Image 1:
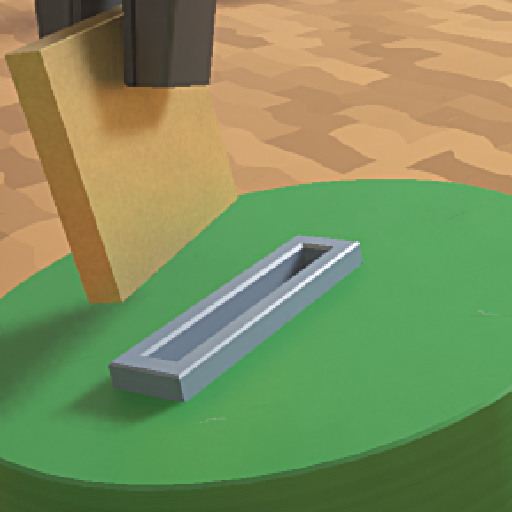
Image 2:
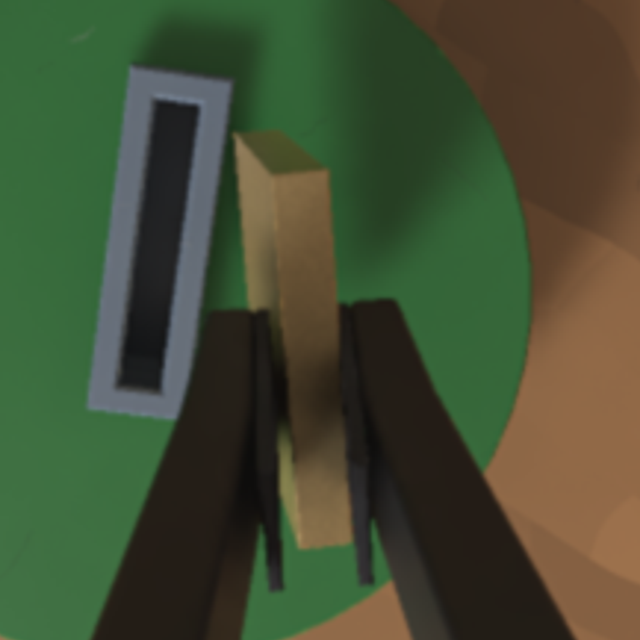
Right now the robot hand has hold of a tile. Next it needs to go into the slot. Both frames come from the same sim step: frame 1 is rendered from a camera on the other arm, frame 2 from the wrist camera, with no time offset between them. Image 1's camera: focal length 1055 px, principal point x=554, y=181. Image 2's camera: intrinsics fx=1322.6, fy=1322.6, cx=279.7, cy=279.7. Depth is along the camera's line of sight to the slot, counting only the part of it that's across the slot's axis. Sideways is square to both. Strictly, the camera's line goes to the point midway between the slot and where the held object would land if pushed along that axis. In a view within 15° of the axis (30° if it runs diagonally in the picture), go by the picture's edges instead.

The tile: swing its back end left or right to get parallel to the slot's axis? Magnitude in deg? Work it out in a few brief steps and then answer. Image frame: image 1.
Leading end at x=171, y=246
30 mm back along its center line: x=120, y=79
If it were straight, that would be at x=133, y=78
The difference has a component of 13.2 px left
At about 6.61 px/mm, that's 13.2 / 6.61 = 2.0 mm
Its back end leans asin(2.0 / 30) = 4° that way, so its leading end points right
Answer: Right, 4 degrees

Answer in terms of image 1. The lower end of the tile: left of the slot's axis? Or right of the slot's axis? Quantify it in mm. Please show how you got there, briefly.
Leading end at x=171, y=246, slot at x=246, y=296
Gap along the axis ≈ 7.0 mm
Pushed straight in, it lands at x=179, y=283
Its miss has a component of 62.3 px left
Scale that way ≈ 6.16 px/mm
Offset = 62.3 / 6.16 = 10.1 mm
Answer: Left, 10.1 mm

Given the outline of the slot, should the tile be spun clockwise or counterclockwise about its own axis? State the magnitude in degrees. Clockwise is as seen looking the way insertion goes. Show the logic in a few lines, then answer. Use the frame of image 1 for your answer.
Across its leading end, its midline runs from x=156, y=247 to x=186, y=245
Matched to the slot, that would run from x=158, y=245 to x=184, y=247
So it's rolled about 13° counterclockwise
Answer: Clockwise, 13 degrees

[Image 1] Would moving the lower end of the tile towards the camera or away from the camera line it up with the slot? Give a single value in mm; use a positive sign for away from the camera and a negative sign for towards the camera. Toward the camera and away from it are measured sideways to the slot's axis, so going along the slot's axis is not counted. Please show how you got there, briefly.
Image 1: leading end at x=171, y=246, slot at x=246, y=296
Image 2: leading end at x=268, y=282, slot at x=158, y=249
Let g be the gap along the axis, d the offset away from image 1's camera, and s the offset to the right in image 1
s ≈ -10.1 mm
In image 1 it looks 11.0 mm out along the axis: 0.91 g + 0.42 d + 0.01 s = 11.0
In image 2 it looks 15.1 mm across the axis (right is positive): 0.72 d - 0.7 s = 15.1
Solving: g = 7.1 mm, d = 11.2 mm
Answer: -11.2
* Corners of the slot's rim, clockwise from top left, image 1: x=145, y=353, x=302, y=244, x=330, y=247, x=176, y=359
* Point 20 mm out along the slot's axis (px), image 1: x=224, y=185
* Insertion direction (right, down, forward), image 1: [0.07, 0.93, 0.36]
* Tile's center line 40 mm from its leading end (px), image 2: x=313, y=364
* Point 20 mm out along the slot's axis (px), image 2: x=153, y=283
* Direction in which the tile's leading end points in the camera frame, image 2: [-0.12, -0.21, 0.97]
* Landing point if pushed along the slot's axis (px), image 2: x=266, y=270

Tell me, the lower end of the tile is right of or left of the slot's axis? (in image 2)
Right

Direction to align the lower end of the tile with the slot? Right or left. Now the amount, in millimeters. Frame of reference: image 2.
Left, 14.8 mm
